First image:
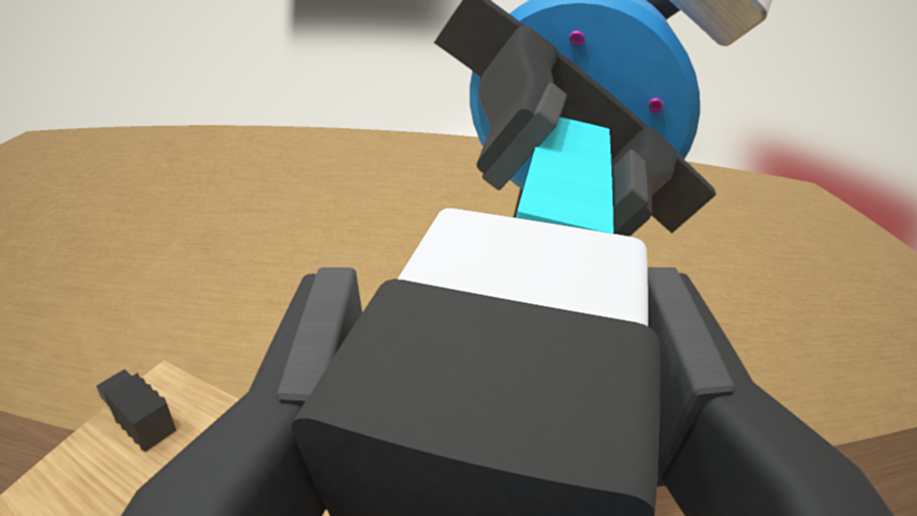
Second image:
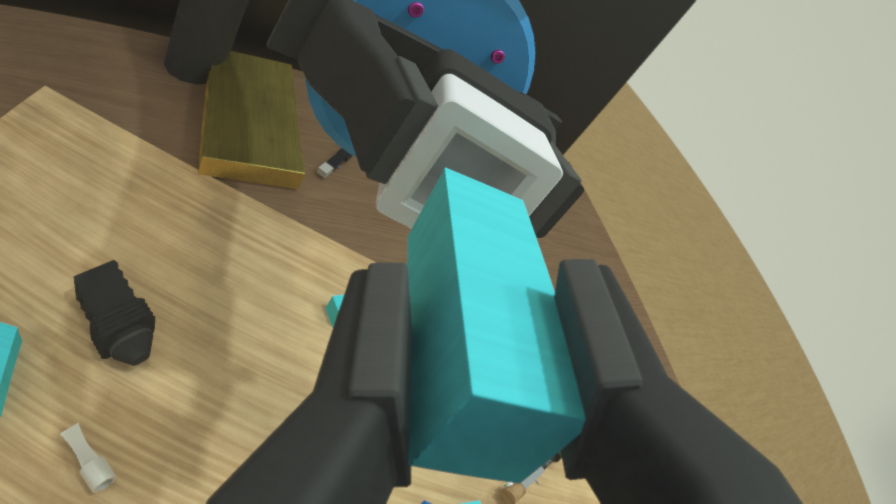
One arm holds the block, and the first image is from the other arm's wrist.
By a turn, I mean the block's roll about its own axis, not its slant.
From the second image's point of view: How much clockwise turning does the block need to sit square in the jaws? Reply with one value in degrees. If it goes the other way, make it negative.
-27
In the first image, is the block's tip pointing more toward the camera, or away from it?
Toward
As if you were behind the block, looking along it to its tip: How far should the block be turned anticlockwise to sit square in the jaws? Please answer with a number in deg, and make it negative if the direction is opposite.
+27
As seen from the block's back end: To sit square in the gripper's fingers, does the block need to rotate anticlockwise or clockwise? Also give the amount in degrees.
Anticlockwise, 27°
